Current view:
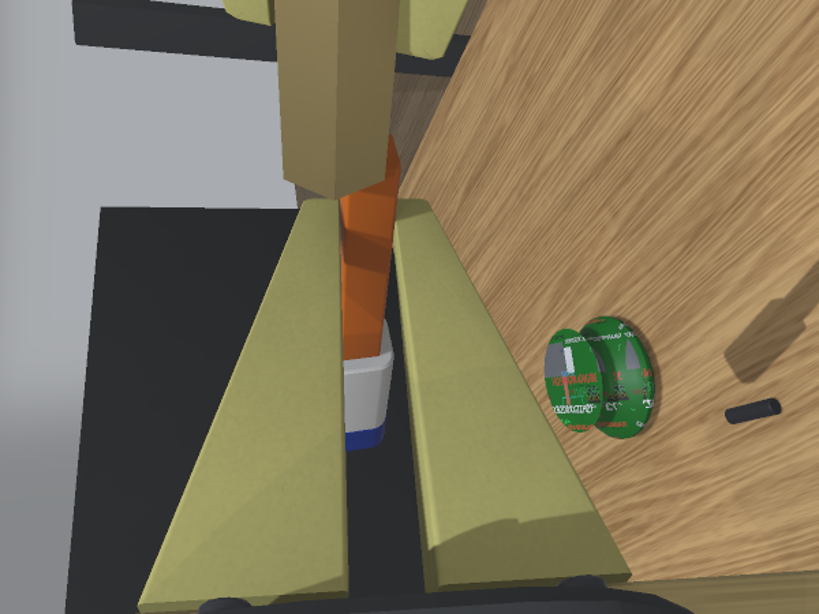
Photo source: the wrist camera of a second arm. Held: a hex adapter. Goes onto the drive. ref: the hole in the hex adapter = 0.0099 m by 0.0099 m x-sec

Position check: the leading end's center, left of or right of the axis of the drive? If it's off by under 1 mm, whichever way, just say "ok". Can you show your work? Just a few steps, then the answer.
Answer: Leading end at (334, 161), drive at (370, 152)
Gap along the axis ≈ 0.2 mm
Pushed straight on, it lands at (334, 162)
Its miss has a component of 35.8 px left
Scale that way ≈ 5.72 px/mm
Offset = 35.8 / 5.72 = 6.3 mm
Final answer: left
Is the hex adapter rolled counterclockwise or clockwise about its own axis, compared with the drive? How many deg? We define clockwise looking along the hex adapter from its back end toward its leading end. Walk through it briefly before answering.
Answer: Across its leading end, its midline runs from (284, 160) to (382, 162)
Matched to the drive, that would run from (285, 164) to (382, 158)
So it's rolled about 7° clockwise
Final answer: clockwise, 7°
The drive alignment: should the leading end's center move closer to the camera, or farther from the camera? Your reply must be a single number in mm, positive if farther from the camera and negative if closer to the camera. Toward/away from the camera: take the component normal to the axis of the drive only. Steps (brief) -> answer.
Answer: Leading end at (334, 161), drive at (370, 152)
Gap along the axis ≈ 0.2 mm
Pushed straight on, it lands at (334, 162)
Its miss has a component of 11.2 px closer to the camera
Scale that way ≈ 3.83 px/mm
Offset = 11.2 / 3.83 = 2.9 mm
Final answer: 2.9
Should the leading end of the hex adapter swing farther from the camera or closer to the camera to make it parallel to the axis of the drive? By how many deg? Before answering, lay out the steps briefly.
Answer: If it were straight, the hex adapter would be seen about 48° from end-on
It's seen about 48° from end-on
Its back end leans 48 - 48 = 0°
Final answer: 0°
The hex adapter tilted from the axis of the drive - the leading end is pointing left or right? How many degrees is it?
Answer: 0°
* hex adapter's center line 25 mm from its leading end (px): (336, 36)
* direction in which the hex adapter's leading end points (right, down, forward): [-0.08, 0.73, 0.68]
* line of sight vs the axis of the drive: 48°
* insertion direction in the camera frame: [-0.08, 0.73, 0.68]
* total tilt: 0°
